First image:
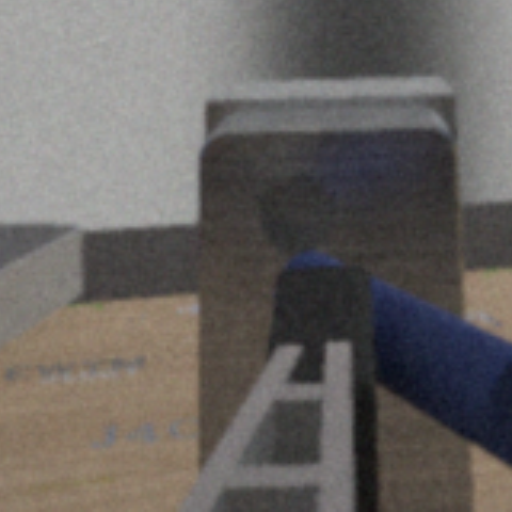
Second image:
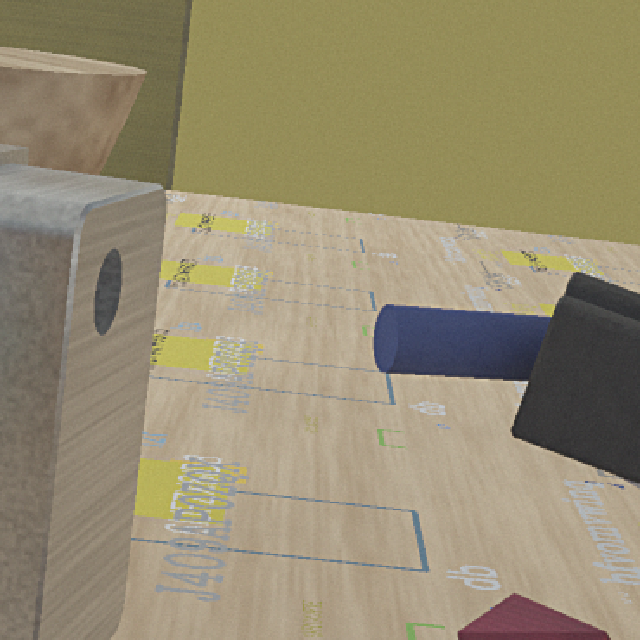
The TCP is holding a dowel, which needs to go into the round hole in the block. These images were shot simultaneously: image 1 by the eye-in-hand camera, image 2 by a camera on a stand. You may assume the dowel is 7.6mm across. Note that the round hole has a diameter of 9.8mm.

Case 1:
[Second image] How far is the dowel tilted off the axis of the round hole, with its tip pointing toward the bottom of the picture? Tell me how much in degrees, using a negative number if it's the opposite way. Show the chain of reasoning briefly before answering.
Tip at [385, 338]
10 mm back along its center line: [468, 344]
If it were straight, that would be at [475, 352]
The difference has a component of 7.1 px toward the top of the picture
At about 9.07 px/mm, that's 7.1 / 9.07 = 0.8 mm
Its back end leans asin(0.8 / 10) = 5° that way, so its tip points toward the bottom of the picture
Final answer: 5
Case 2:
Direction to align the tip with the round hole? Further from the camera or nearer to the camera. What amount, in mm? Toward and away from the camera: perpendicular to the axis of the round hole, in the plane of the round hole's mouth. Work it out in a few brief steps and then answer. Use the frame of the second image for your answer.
Tip at [385, 338], round hole at [108, 291]
Gap along the axis ≈ 31.1 mm
Pushed straight in, it lands at [114, 297]
Its miss has a component of 7.4 px further from the camera
Scale that way ≈ 2.55 px/mm
Offset = 7.4 / 2.55 = 2.9 mm
Final answer: 2.9 mm nearer
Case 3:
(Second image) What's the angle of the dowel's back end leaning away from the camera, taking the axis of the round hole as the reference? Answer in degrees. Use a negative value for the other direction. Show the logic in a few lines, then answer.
If it were straight, the dowel would be seen about 82° from end-on
It's seen about 111° from end-on
Its back end leans 111 - 82 = 29° further from the camera, so its tip points nearer to the camera
Final answer: 29
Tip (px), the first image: [307, 292]
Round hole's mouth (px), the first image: [296, 214]
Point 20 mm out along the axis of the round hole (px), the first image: [286, 253]
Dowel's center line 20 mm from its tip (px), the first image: [417, 351]
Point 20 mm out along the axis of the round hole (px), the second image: [283, 318]
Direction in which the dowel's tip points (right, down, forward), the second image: [-0.93, -0.08, -0.35]
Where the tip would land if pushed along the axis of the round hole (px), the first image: [317, 222]
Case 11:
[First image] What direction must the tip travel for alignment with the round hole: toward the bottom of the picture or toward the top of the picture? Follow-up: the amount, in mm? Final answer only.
1.0 mm up
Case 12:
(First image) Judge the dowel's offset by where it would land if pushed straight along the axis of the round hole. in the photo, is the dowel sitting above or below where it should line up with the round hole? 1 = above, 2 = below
2
